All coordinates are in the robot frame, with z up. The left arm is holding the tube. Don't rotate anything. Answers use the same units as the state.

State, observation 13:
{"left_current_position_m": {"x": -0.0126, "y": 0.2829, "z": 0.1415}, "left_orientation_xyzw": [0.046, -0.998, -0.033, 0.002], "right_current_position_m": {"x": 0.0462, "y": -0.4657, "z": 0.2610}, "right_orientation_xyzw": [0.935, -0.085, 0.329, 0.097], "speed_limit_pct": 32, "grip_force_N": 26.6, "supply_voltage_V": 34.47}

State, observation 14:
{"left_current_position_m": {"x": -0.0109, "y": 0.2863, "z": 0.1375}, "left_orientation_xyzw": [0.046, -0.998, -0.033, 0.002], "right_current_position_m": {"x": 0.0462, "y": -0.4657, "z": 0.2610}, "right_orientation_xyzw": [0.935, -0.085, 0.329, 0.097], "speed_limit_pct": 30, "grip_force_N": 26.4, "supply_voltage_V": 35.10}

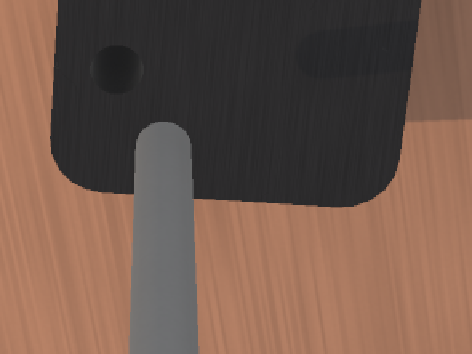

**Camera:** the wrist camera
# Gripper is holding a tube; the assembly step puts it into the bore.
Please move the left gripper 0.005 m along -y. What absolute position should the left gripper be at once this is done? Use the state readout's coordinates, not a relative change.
{"x": -0.0109, "y": 0.2813, "z": 0.1375}

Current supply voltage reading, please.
35.10 V

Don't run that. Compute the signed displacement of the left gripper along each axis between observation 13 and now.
{"x": 0.0017, "y": 0.0034, "z": -0.0040}

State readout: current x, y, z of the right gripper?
{"x": 0.0462, "y": -0.4657, "z": 0.2610}
